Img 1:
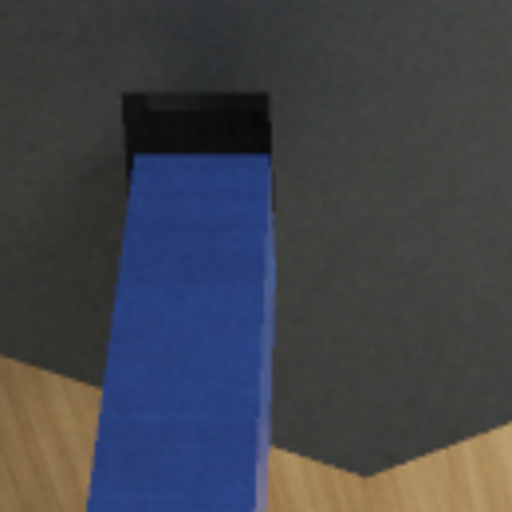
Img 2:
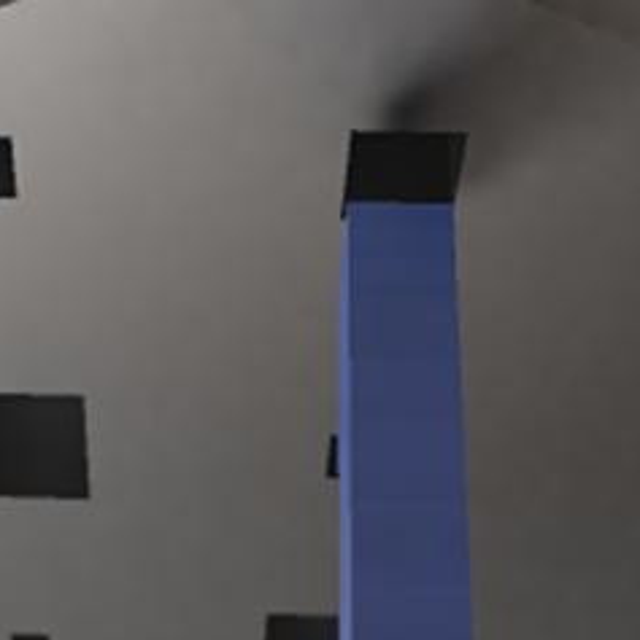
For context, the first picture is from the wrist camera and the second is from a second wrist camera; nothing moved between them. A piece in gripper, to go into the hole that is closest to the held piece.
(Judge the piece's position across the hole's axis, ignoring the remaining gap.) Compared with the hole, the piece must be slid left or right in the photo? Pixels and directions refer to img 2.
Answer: Right
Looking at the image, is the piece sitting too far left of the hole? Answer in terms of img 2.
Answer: Yes
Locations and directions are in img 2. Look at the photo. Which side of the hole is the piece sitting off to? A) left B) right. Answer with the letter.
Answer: A
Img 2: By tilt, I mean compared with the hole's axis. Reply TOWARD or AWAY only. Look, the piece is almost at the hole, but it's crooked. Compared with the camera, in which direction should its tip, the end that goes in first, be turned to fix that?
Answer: TOWARD
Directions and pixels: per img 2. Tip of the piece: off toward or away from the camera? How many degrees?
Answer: Away, 3°
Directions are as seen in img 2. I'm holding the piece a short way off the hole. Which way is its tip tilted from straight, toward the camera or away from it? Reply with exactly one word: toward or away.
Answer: away
